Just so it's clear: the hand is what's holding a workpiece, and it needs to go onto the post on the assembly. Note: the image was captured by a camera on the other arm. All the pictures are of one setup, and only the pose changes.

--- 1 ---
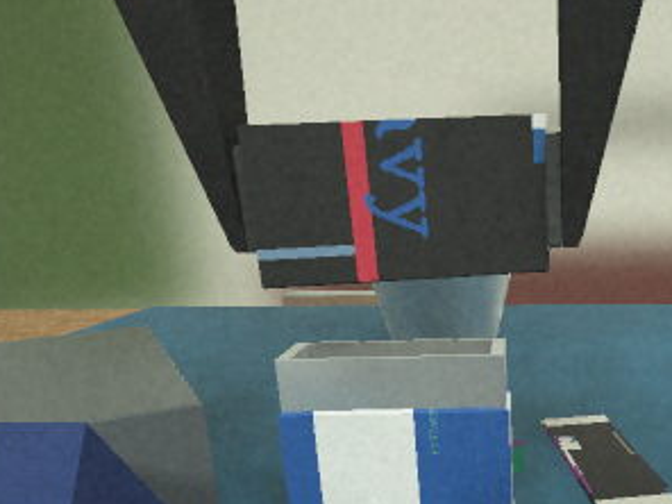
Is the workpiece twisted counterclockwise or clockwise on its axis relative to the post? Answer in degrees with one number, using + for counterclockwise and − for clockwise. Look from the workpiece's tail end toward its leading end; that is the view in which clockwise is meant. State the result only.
8
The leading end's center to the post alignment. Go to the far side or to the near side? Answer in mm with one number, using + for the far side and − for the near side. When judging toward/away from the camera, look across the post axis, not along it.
7.5
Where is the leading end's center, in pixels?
(408, 270)

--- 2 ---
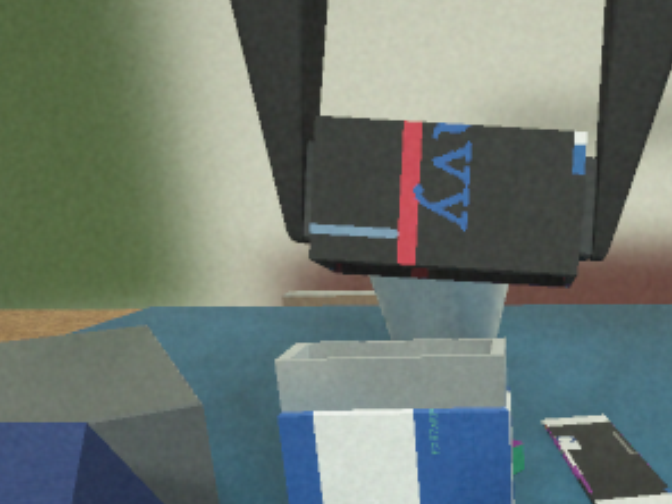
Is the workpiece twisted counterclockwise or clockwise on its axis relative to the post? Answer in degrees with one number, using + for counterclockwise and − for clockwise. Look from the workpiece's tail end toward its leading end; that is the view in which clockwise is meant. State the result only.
0
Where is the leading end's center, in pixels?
(448, 275)

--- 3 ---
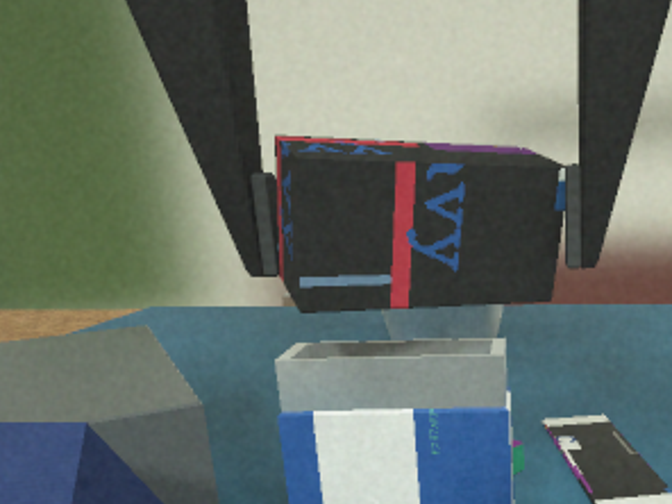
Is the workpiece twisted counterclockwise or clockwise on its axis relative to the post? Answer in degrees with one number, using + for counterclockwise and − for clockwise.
26
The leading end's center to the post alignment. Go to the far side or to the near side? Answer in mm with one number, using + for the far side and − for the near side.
1.3
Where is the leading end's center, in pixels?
(417, 289)

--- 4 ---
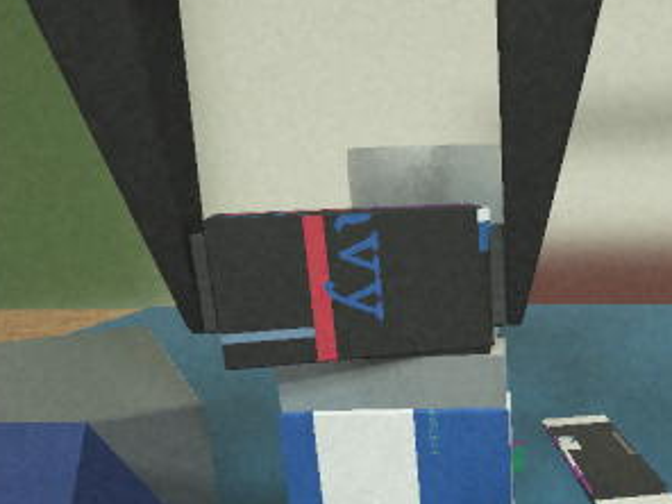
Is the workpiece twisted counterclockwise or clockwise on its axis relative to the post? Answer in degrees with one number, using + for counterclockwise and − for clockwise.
16
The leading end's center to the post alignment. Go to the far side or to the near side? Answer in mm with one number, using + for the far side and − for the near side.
1.6
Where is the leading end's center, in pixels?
(361, 346)

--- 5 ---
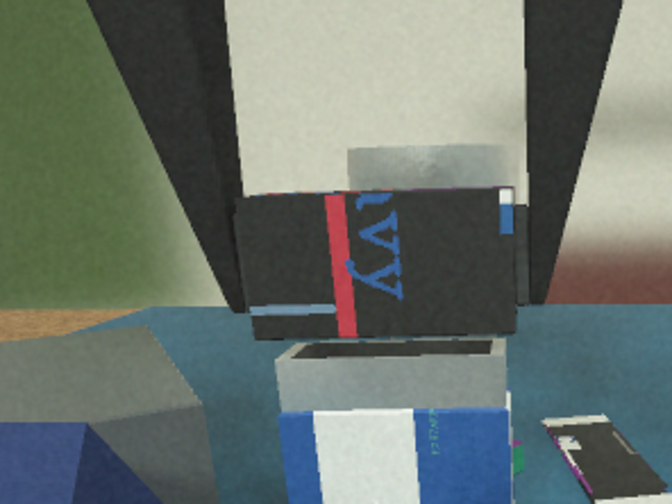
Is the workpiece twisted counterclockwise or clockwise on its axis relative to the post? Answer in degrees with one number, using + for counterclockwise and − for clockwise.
0
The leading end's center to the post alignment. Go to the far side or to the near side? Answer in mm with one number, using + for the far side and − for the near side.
0.0
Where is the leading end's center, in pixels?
(393, 326)
